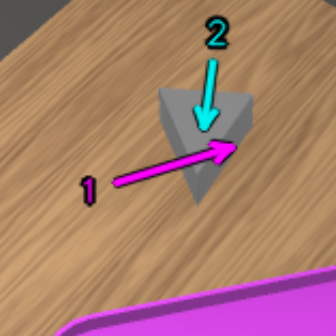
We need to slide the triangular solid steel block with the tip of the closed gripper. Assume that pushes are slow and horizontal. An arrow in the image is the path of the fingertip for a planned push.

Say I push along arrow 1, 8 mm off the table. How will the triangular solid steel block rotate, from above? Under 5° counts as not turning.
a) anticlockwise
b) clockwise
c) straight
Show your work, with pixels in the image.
The push goes from (116, 182) to (231, 147).
In the image, it goes mostly right.
The center of mass is at (203, 134). Projected to the push's height, it's at (203, 142).
The push's line passes below the center of mass.
Pushing right, below the center of mass, turns it counterclockwise.
Answer: a
